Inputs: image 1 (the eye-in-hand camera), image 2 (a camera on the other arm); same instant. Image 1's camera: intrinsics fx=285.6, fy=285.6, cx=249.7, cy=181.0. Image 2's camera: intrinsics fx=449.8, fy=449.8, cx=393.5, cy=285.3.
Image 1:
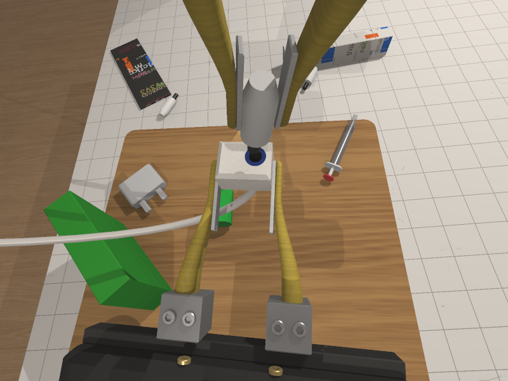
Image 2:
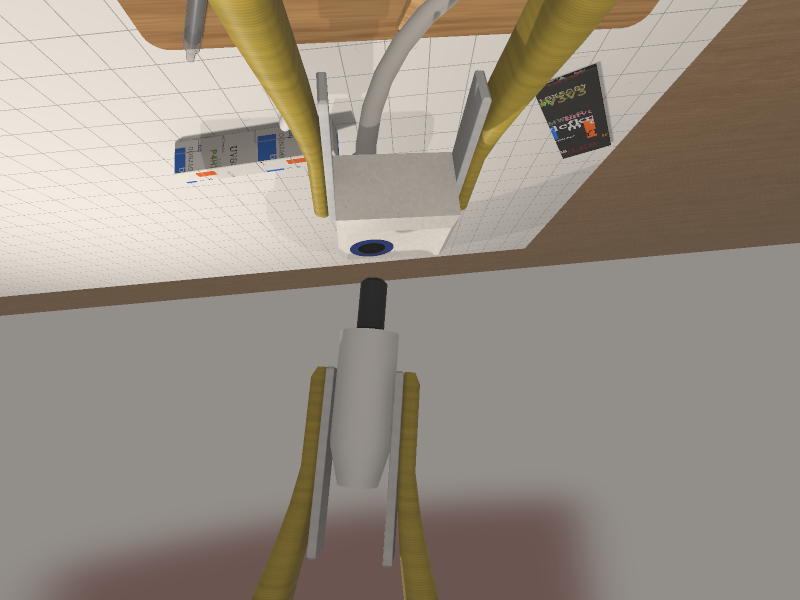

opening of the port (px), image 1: (255, 156)
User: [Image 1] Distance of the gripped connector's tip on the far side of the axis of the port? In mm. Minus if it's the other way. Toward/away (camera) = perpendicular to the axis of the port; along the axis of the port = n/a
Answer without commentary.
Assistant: -0.1
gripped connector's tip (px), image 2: (374, 279)
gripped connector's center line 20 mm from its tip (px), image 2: (366, 379)
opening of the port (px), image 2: (371, 248)
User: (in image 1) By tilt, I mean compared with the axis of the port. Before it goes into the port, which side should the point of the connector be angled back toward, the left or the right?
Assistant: It should be angled back toward the right.
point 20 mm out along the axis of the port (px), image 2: (379, 342)
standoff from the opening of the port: 7.0 mm
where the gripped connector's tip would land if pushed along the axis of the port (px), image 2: (371, 248)
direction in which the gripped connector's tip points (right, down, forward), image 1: [-0.05, 0.39, 0.92]
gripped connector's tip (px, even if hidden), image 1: (253, 148)
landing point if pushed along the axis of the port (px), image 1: (255, 156)
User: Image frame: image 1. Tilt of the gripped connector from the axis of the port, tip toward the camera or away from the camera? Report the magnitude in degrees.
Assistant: toward, 1 deg
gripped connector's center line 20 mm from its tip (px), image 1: (257, 119)
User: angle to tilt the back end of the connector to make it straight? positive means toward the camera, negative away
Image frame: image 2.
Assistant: +2°
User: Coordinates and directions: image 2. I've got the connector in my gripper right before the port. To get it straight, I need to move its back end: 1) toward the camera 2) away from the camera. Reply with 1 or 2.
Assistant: 1
